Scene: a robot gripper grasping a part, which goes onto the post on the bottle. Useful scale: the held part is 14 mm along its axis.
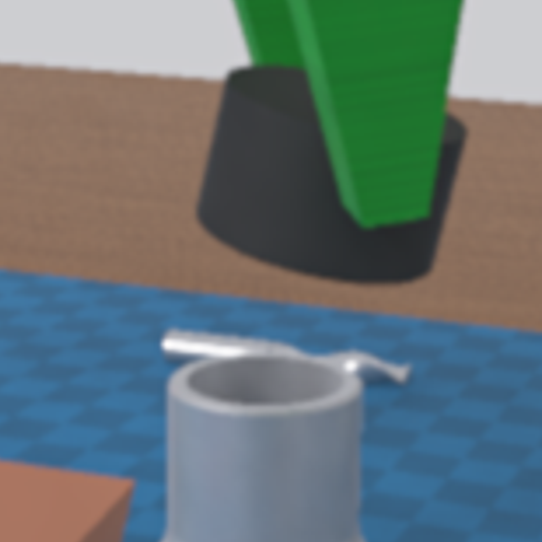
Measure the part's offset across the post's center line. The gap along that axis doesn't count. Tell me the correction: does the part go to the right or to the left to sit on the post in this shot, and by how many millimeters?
To the left, 4.7 millimeters
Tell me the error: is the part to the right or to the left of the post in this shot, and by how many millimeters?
To the right, 4.7 millimeters
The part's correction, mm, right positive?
-4.7 mm
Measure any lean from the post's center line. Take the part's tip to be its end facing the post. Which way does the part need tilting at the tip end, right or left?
Right
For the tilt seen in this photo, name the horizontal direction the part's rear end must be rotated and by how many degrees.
Left, 12°
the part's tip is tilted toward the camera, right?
no
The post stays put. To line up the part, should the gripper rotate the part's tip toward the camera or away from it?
Rotate the tip 4° toward the camera.
